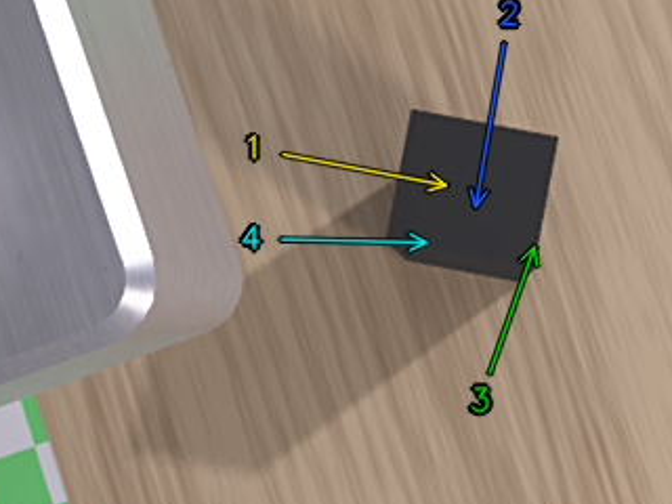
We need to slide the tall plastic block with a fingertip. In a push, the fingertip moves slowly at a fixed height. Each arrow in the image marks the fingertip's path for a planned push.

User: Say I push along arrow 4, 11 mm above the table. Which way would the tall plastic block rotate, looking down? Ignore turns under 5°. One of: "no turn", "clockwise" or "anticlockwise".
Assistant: anticlockwise
